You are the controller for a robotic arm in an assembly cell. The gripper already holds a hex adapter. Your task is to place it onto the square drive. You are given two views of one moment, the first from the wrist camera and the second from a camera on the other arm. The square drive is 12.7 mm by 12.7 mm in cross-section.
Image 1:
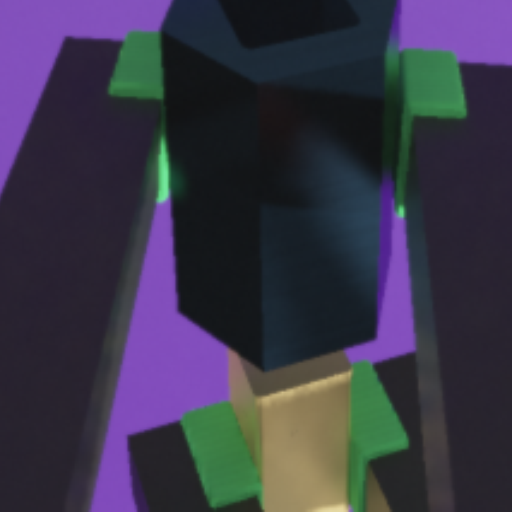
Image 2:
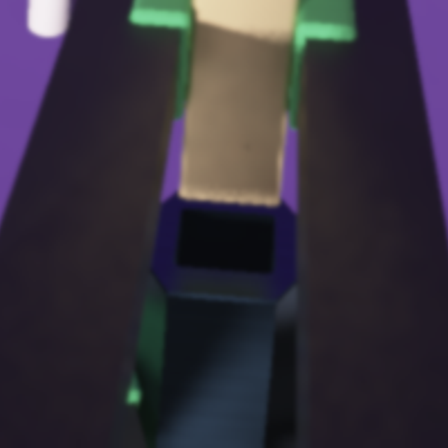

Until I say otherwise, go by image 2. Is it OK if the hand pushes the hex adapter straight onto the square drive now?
Yes. It's lined up and straight, so push it straight on.
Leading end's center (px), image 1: [286, 284]
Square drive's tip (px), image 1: [288, 345]
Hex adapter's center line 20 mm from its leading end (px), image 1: [285, 158]
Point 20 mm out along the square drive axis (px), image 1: [286, 226]
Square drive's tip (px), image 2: [231, 172]
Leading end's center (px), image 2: [226, 239]
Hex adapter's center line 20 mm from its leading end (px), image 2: [216, 362]
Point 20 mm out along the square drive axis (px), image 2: [221, 300]
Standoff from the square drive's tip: 10 mm
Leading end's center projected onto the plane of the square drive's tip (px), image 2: [231, 172]
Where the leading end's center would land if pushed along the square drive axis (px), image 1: [287, 344]

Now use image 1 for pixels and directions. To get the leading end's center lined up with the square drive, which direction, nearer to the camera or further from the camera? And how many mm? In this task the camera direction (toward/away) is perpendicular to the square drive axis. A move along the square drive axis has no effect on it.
0 mm
